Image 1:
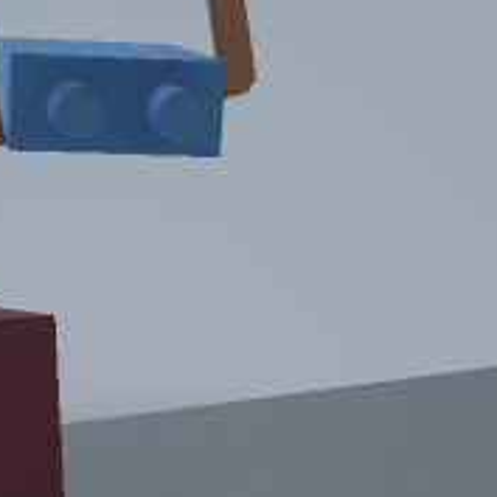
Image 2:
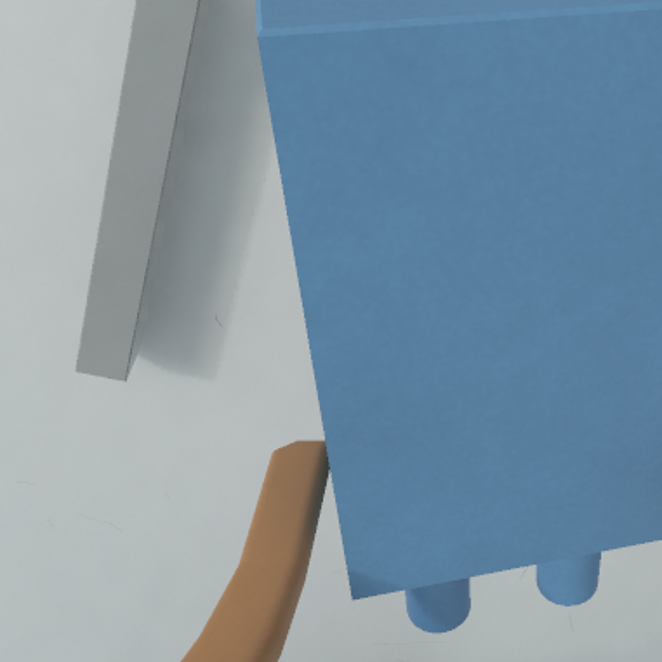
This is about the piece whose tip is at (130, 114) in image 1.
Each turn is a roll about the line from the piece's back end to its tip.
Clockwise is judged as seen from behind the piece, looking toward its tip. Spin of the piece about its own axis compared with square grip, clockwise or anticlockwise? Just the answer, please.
Anticlockwise

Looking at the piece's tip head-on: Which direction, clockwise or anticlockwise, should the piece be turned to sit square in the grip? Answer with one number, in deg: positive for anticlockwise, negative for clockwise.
14

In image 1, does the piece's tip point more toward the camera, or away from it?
Toward

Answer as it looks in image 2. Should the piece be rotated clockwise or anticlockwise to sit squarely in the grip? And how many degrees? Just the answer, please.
Clockwise, 14 degrees
